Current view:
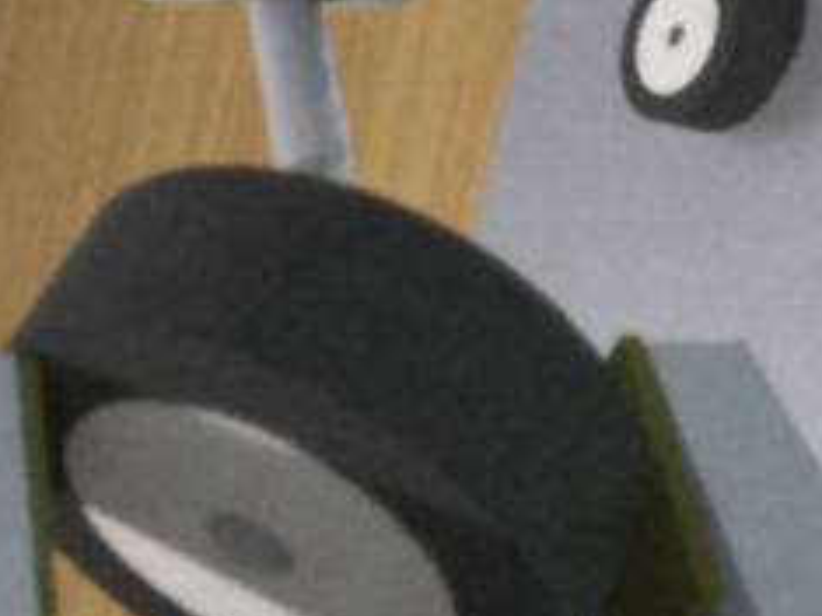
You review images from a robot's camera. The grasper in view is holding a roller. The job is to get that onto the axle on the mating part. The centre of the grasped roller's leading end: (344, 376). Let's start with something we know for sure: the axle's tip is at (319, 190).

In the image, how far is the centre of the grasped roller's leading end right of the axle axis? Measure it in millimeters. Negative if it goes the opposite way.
-0.8

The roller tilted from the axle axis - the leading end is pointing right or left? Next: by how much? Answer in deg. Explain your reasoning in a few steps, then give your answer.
Leading end at (344, 376)
10 mm back along its center line: (283, 483)
If it were straight, that would be at (368, 503)
The difference has a component of 79.3 px left
At about 15.19 px/mm, that's 79.3 / 15.19 = 5.2 mm
Its tail end leans asin(5.2 / 10) = 31° that way, so its leading end points right
Final answer: right, 31°

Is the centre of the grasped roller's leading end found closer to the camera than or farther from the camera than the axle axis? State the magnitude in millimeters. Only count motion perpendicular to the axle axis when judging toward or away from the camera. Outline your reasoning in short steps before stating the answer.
Leading end at (344, 376), axle at (319, 190)
Gap along the axis ≈ 22.4 mm
Pushed straight on, it lands at (298, 130)
Its miss has a component of 63.2 px closer to the camera
Scale that way ≈ 7.53 px/mm
Offset = 63.2 / 7.53 = 8.4 mm
Final answer: closer, 8.4 mm
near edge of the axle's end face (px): (317, 177)
